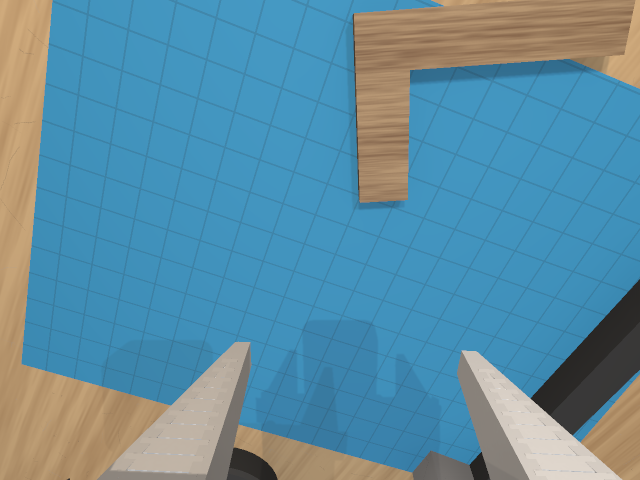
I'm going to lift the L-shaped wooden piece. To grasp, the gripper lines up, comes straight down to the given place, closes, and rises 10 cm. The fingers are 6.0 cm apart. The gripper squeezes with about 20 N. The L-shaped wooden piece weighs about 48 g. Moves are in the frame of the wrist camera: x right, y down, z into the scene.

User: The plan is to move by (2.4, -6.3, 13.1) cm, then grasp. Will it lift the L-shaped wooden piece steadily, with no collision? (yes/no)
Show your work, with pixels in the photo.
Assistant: Open fingertips: (326, 189) and (427, 193)
Their height above the table: 0.7 cm
Way in: clear.
The fingers overlap it by 0.7 cm from their tips.
Width at the pads: 2.8 cm
Once gripped, the pads press on it head-on.
Weight: about 48 g
Center of mass: (447, 72), 7.3 cm horizontally from the middle of where it's gripped
The pads can hold that.
Answer: yes

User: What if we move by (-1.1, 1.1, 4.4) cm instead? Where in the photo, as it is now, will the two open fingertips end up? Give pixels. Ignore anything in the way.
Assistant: (241, 350) and (394, 356)

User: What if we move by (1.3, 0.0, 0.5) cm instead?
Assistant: (297, 349) and (497, 357)

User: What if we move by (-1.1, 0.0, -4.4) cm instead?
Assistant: (153, 417) and (478, 431)

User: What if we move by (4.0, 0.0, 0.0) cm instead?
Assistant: (389, 353) and (598, 362)
